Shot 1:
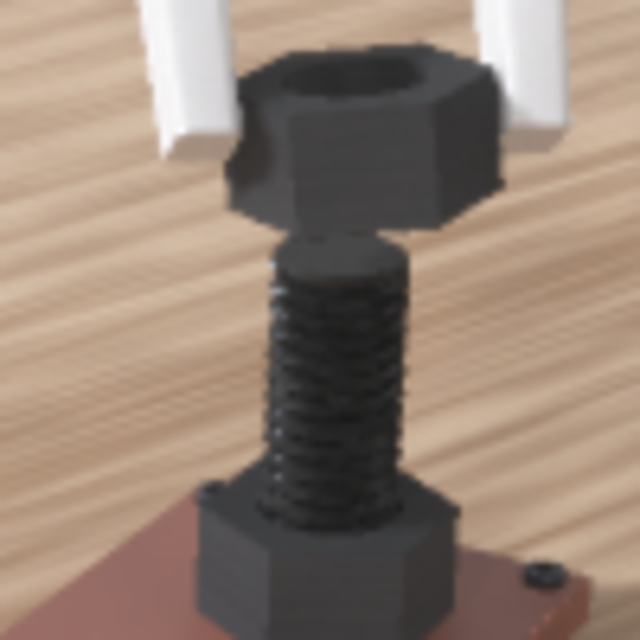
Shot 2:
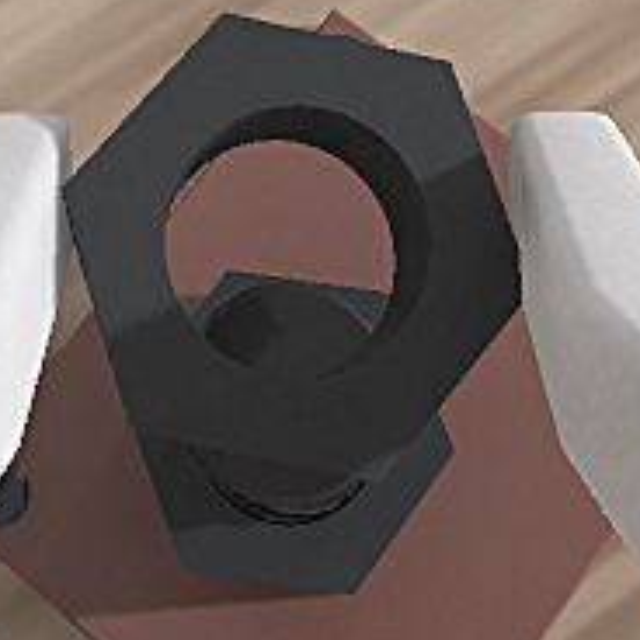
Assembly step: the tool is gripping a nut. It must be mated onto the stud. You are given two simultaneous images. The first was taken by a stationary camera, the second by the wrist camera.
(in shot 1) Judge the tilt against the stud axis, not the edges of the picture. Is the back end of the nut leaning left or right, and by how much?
Left, 7°
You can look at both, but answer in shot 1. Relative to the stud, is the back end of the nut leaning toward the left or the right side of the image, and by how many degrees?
Toward the left side, 7 degrees
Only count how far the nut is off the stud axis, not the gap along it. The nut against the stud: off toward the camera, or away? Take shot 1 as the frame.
toward the camera
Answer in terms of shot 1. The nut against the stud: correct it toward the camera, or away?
away
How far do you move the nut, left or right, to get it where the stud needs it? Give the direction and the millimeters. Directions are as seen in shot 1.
3.1 mm left
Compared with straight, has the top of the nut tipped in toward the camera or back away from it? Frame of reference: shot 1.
It has tipped 3 degrees back away from the camera.
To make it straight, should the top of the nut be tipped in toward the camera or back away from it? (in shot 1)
It should be tipped 3 degrees in toward the camera.
